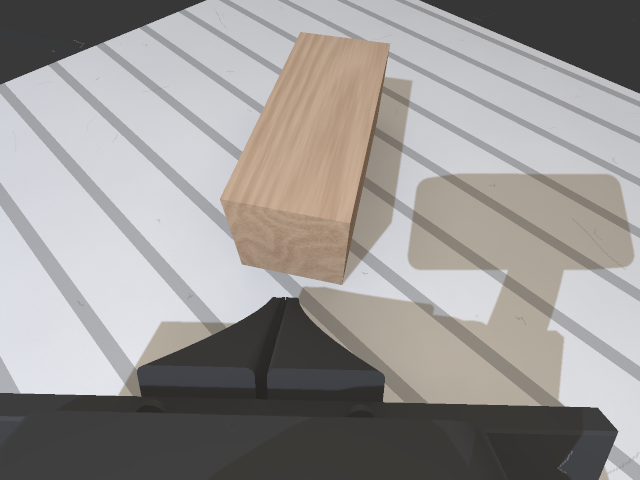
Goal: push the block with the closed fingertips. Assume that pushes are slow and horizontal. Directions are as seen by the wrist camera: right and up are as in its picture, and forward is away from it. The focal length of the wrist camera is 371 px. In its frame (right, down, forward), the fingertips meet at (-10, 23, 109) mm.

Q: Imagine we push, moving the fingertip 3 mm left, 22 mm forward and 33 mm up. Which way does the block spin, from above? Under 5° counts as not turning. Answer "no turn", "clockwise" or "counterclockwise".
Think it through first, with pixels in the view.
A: The push goes from (285, 318) to (282, 211).
In the view, it goes mostly up.
The center of mass is at (319, 148). Projected to the push's height, it's at (319, 164).
The push's line passes left of the center of mass.
Pushing up, left of the center of mass, turns it clockwise.
Answer: clockwise
